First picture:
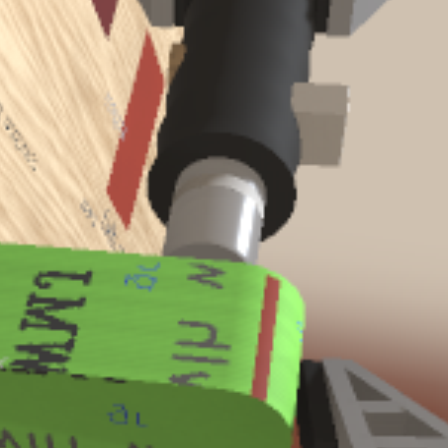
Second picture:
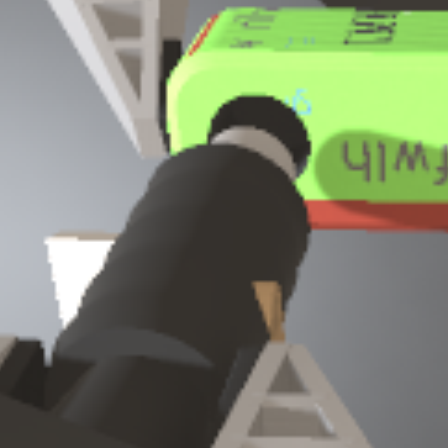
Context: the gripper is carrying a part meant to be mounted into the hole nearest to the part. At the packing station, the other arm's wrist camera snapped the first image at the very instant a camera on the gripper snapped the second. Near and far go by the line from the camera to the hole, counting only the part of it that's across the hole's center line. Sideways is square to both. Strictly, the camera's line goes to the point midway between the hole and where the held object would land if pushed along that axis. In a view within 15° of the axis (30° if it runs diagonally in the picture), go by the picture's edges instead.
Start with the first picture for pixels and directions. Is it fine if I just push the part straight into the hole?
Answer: Yes. It's lined up and straight, so push it straight in.
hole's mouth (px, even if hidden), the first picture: [198, 319]
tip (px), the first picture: [206, 276]
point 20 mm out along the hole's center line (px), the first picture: [222, 183]
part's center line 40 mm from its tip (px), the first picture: [246, 43]
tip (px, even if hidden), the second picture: [249, 170]
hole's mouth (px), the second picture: [259, 144]
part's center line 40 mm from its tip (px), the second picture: [160, 371]
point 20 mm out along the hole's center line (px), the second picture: [223, 224]
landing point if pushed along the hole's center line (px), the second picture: [260, 147]
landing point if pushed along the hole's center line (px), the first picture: [198, 322]
